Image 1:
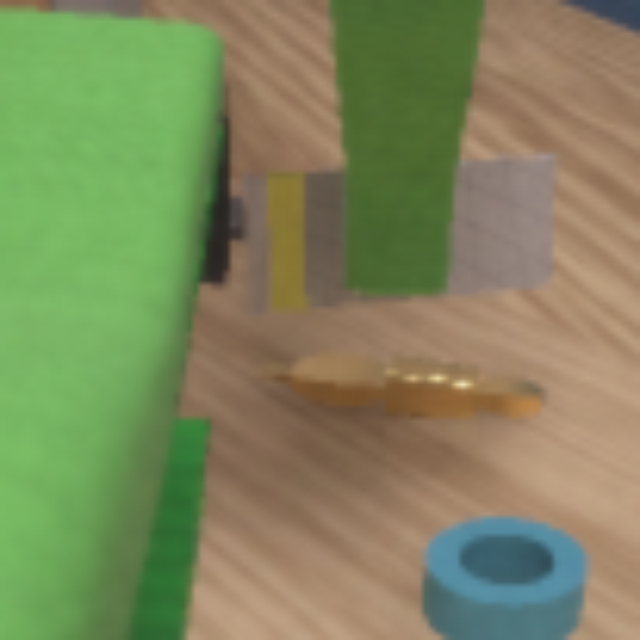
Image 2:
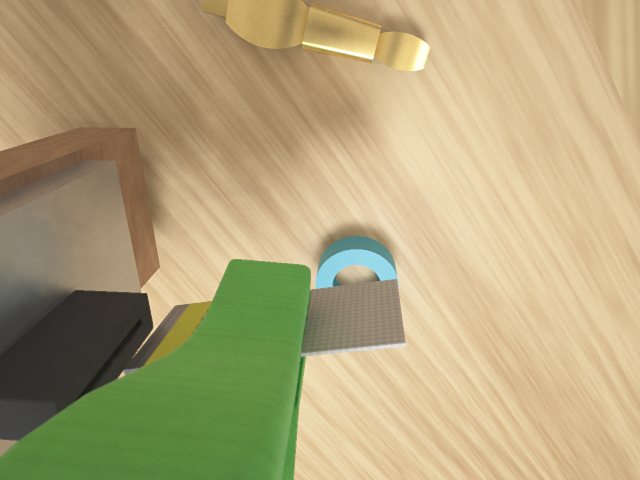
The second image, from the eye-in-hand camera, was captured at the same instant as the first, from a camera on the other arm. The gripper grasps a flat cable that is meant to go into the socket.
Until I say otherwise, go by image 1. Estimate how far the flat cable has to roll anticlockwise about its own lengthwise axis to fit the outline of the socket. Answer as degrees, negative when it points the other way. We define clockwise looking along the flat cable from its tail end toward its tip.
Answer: +3
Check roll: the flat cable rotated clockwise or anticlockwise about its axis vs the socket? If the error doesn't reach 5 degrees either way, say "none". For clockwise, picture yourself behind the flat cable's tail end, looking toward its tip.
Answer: none
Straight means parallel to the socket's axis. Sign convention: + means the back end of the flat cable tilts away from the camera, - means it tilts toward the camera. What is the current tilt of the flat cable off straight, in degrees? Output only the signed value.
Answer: +10
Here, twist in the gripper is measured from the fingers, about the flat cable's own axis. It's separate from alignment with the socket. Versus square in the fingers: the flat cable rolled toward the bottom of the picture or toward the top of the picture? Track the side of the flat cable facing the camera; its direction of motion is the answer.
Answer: Up
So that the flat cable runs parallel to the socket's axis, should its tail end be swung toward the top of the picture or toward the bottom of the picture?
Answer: Down
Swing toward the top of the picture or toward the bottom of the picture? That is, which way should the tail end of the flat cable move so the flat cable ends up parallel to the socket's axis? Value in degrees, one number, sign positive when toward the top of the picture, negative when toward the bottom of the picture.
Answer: -5
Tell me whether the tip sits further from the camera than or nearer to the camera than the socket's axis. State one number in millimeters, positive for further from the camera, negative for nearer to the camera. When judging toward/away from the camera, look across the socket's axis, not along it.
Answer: +1
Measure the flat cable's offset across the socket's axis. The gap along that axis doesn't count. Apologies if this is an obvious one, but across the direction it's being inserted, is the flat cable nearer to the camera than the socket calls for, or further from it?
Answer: further
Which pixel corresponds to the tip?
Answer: [244, 245]
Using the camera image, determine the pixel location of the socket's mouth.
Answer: [226, 183]
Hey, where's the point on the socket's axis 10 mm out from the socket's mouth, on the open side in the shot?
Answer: [288, 184]
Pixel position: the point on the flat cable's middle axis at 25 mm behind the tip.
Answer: [392, 234]
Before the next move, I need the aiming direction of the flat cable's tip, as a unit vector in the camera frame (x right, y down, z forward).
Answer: [-0.99, 0.05, -0.14]
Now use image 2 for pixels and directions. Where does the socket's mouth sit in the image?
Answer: [114, 357]
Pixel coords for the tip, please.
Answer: [152, 336]
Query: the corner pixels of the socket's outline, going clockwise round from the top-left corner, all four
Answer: [141, 317], [143, 323], [78, 409], [75, 401]
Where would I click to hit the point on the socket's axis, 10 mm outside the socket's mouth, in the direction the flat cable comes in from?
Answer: [164, 360]
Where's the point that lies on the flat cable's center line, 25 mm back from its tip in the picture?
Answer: [262, 323]
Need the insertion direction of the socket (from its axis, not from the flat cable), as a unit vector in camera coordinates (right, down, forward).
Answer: [-1.00, -0.03, 0.07]
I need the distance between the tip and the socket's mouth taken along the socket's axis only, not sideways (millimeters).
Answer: 3
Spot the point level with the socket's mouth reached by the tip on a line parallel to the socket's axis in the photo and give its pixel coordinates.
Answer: [139, 335]
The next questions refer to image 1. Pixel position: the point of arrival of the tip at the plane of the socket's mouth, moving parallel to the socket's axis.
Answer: [226, 245]
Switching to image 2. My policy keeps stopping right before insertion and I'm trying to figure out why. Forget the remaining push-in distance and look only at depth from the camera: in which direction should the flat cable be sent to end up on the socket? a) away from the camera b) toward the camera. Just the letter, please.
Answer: b
